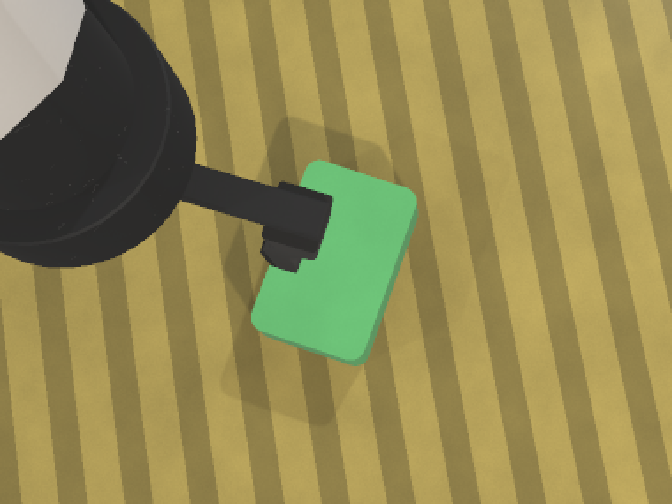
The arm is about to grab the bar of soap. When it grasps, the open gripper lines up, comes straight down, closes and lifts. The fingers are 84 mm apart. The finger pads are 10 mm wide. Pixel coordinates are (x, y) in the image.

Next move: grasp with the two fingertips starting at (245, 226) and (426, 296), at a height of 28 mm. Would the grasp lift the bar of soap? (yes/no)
no
